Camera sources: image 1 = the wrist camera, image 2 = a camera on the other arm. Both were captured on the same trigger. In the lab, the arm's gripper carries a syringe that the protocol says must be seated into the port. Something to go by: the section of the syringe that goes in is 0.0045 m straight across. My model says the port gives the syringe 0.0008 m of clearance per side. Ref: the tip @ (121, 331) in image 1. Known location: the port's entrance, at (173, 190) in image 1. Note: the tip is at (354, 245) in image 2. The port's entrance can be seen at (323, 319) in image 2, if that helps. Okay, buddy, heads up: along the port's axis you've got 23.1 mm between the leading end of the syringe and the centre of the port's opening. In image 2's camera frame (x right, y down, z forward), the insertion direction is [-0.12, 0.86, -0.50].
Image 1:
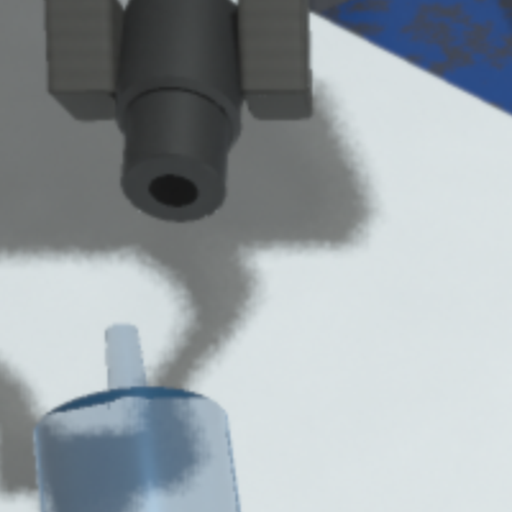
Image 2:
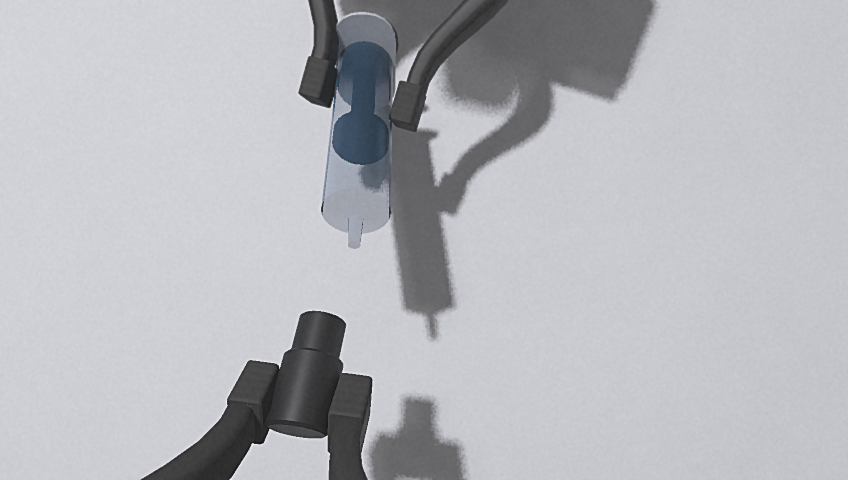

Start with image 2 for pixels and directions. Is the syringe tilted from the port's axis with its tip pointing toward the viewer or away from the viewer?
toward

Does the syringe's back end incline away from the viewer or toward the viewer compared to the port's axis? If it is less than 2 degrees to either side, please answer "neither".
away
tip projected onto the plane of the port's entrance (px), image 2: (337, 318)
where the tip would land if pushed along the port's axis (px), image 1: (135, 176)
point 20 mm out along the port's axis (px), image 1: (164, 322)
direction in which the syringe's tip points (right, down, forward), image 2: [0.03, 0.80, -0.60]
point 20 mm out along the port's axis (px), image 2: (338, 256)

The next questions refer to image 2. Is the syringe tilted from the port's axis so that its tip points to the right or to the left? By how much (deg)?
7 degrees right
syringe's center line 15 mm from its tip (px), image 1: (135, 449)

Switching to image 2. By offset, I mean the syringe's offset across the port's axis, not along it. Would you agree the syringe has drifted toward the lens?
Yes

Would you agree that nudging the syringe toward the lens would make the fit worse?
Yes
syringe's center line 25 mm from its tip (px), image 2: (358, 182)
